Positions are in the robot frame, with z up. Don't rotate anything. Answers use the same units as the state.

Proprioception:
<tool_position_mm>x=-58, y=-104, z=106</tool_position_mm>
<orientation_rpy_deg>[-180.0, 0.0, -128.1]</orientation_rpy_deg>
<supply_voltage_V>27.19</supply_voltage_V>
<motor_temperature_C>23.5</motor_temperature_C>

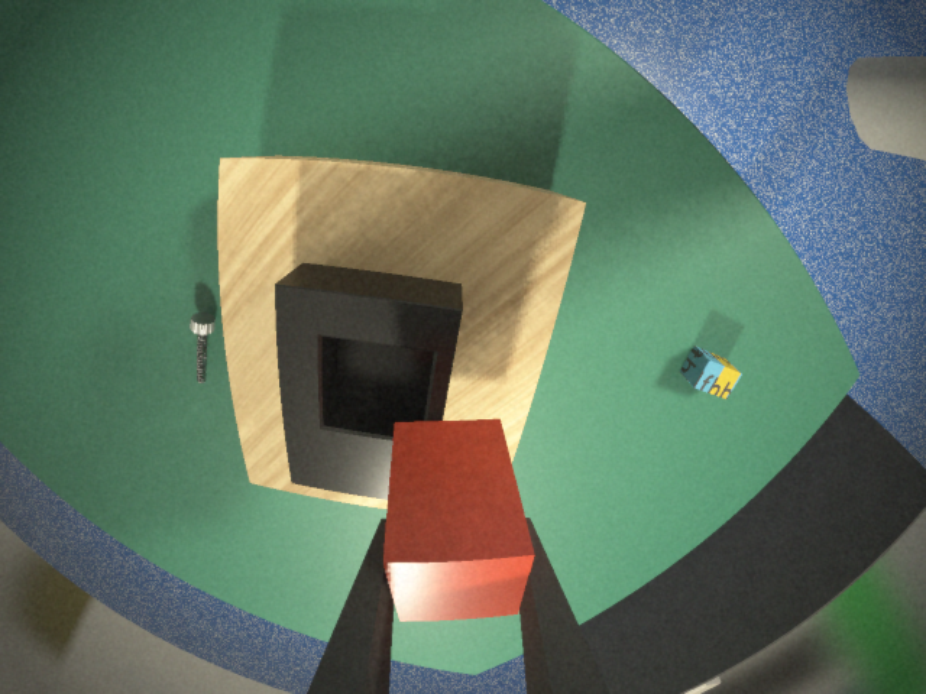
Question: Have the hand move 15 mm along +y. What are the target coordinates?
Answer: x=-58, y=-89, z=106
